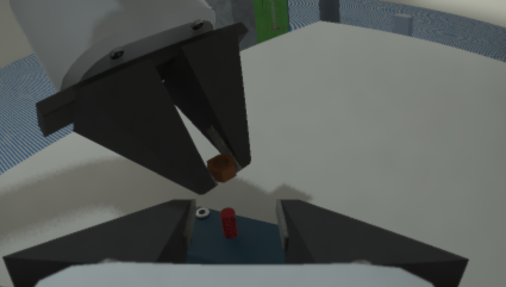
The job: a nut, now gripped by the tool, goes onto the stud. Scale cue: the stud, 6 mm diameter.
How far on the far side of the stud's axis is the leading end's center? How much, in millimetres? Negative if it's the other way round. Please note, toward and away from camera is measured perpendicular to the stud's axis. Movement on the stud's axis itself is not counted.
-1.0
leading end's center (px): (222,174)
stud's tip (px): (227,212)
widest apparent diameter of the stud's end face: 14 px
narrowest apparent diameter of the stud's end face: 10 px
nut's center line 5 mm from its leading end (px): (220,163)
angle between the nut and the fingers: 44.7°
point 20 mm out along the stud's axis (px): (221,170)
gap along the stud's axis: 19.2 mm
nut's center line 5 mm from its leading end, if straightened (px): (221,162)
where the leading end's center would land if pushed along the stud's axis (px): (228,213)
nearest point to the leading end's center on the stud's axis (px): (221,172)
